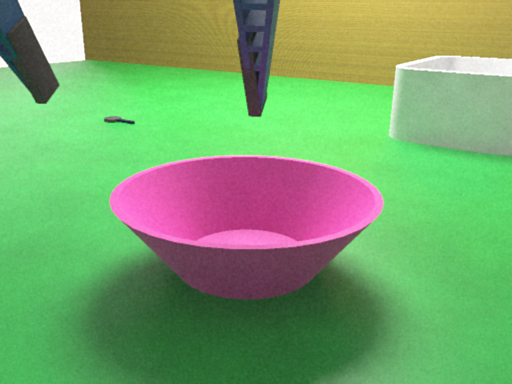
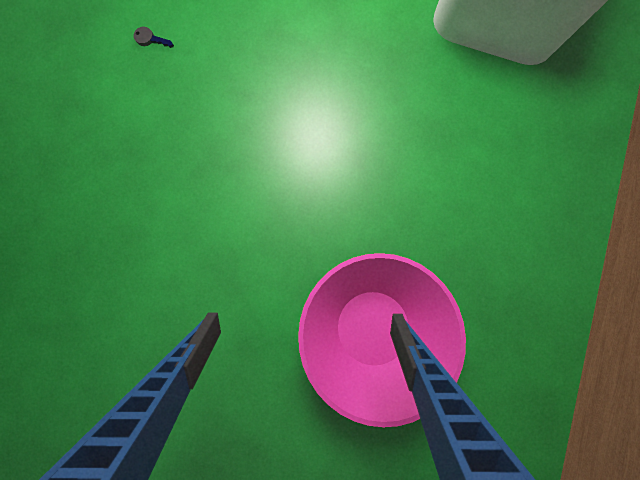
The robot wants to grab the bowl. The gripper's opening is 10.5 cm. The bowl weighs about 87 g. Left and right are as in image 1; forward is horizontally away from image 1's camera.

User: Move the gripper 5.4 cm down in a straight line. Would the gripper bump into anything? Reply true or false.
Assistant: false
